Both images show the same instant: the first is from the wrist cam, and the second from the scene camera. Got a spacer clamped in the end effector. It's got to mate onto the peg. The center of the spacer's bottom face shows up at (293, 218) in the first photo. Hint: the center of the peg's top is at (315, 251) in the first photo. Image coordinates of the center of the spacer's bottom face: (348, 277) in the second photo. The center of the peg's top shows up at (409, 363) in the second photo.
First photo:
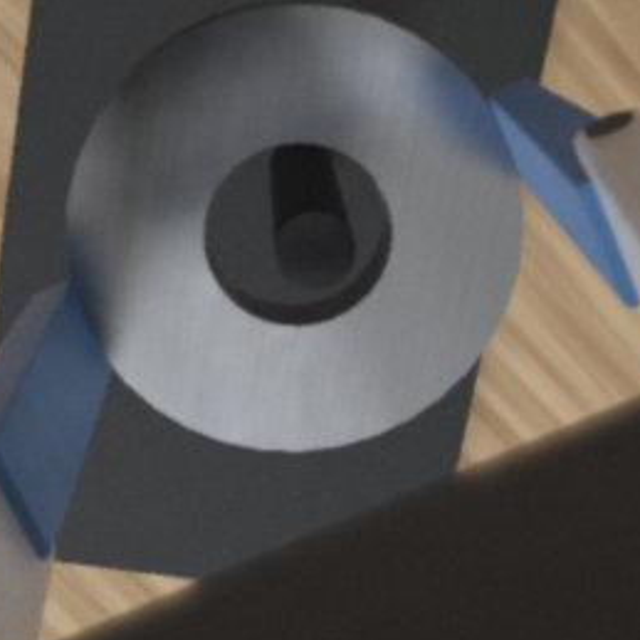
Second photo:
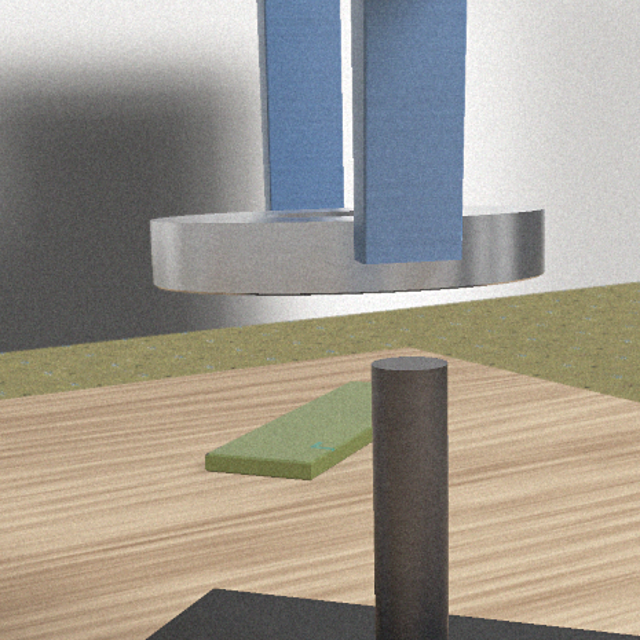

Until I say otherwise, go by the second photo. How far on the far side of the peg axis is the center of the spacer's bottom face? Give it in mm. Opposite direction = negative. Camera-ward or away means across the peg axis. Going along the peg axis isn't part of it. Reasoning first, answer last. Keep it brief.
The second photo: leading end at (348, 277), peg at (409, 363)
The first photo: leading end at (293, 218), peg at (315, 251)
Let g be the gap along the axis, d the offset away from the second photo's camera, and s the offset to the right in the second photo
s ≈ -8.8 mm
In the second photo it looks 12.6 mm out along the axis: 0.98 g + 0.18 d = 12.6
In the first photo it looks -2.1 mm across the axis (right is positive): 1.0 d = -2.1
Solving: g = 13.2 mm, d = -2.1 mm
=> -2.1
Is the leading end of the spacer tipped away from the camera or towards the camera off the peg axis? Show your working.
If it were straight, the spacer would be seen about 83° from end-on
It's seen about 86° from end-on
Its tail end leans 86 - 83 = 3° away from the camera, so its leading end points towards the camera
=> towards
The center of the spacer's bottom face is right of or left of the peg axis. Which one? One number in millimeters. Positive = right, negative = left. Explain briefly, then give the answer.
Leading end at (348, 277), peg at (409, 363)
Gap along the axis ≈ 13.3 mm
Pushed straight on, it lands at (350, 366)
Its miss has a component of 59.0 px left
Scale that way ≈ 6.7 px/mm
Offset = 59.0 / 6.7 = 8.8 mm
=> -8.8
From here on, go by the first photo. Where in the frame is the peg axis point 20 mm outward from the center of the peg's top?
(323, 295)
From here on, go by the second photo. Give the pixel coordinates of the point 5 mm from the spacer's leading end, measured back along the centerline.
(347, 242)
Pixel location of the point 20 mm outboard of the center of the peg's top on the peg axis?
(408, 228)
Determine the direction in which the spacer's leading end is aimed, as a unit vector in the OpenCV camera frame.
[0.03, 0.98, 0.21]
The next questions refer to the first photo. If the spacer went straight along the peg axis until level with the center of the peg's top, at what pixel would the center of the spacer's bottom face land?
(290, 194)
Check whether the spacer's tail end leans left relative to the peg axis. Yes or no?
no
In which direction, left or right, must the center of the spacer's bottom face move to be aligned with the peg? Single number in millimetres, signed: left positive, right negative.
-2.3
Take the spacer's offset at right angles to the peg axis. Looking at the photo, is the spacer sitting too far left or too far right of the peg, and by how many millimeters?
Too far left, 2.3 mm
